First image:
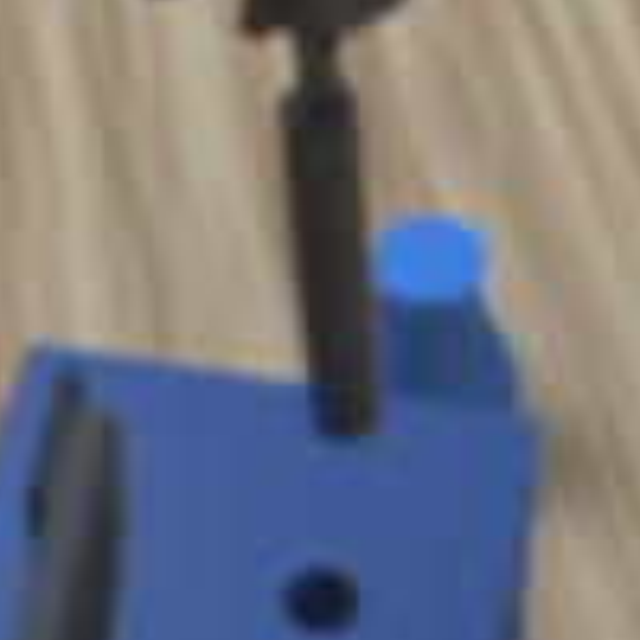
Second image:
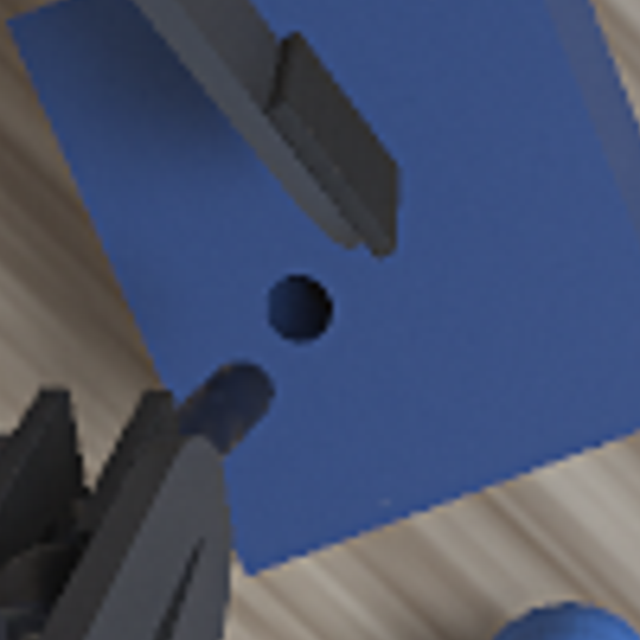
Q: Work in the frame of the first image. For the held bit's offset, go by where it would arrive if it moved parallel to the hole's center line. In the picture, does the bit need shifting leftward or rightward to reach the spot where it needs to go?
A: It needs shifting leftward.
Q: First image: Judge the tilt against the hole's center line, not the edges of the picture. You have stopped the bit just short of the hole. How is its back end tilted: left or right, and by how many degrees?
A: Left, 2°
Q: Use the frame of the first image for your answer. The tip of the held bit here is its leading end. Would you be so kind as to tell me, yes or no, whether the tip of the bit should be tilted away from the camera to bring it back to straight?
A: Yes
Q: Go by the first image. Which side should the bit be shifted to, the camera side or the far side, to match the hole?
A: The camera side, 4 mm.
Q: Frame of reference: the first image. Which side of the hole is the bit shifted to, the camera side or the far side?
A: The far side, 4 mm.
